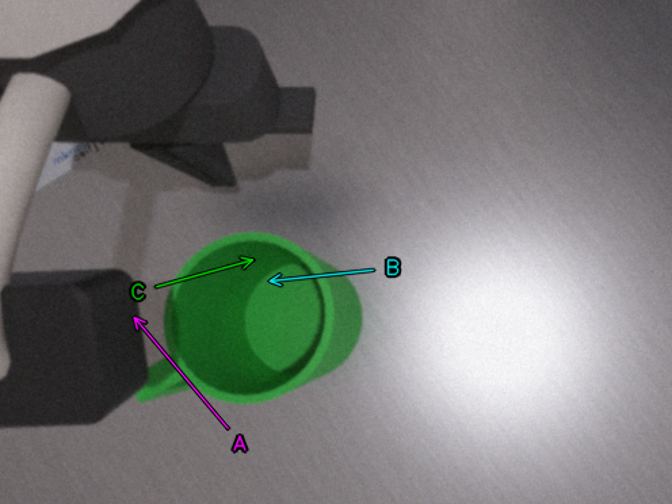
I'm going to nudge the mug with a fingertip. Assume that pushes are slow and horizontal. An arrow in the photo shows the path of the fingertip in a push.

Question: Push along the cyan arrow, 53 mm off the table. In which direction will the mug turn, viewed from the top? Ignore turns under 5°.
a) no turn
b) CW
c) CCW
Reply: c
